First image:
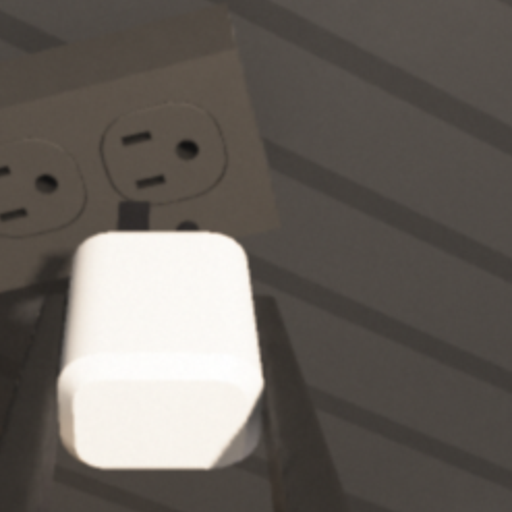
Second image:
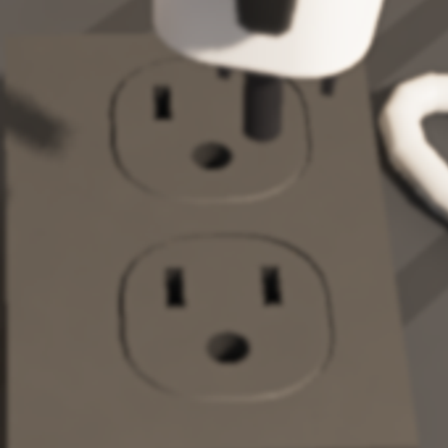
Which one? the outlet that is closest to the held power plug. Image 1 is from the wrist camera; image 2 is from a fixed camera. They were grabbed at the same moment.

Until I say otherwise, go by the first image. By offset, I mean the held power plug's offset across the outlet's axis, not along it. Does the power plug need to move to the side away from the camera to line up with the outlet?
Yes
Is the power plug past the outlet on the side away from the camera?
No
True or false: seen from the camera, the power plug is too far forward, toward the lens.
True
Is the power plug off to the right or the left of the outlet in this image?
The left
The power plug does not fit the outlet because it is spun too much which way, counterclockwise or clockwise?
clockwise
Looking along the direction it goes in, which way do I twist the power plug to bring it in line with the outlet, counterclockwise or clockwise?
Twist it 16° counterclockwise.
